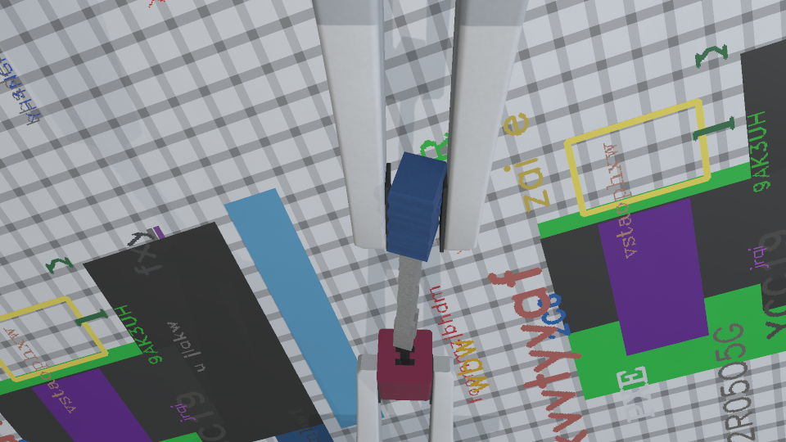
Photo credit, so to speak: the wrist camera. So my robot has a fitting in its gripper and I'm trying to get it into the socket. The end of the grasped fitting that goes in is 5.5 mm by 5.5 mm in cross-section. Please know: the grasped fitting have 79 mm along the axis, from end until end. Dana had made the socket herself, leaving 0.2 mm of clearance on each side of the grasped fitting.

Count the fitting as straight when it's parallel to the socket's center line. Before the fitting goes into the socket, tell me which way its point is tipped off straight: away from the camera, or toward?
Toward
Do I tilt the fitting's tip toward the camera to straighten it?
No.
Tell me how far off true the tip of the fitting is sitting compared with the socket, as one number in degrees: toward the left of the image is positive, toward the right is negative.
2°
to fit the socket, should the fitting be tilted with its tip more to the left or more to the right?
right
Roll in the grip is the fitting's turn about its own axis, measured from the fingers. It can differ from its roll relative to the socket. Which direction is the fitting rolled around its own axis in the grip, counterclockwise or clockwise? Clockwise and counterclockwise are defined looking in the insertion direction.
clockwise
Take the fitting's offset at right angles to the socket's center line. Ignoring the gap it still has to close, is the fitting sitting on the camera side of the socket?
No
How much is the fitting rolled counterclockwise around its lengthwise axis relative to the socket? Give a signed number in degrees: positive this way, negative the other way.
-15
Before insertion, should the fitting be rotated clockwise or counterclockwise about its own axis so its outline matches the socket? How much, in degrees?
counterclockwise, 15 degrees
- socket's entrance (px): (404, 355)
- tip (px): (404, 340)
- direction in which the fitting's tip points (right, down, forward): [-0.02, 0.55, 0.83]
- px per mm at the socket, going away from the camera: 3.2
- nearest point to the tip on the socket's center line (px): (404, 345)
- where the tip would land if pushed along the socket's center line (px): (404, 350)
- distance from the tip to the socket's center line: 2 mm
